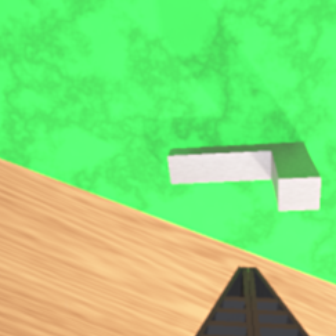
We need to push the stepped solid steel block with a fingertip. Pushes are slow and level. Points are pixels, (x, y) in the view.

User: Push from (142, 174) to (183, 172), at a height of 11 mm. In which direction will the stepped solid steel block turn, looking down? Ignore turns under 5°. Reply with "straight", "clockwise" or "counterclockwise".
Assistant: straight
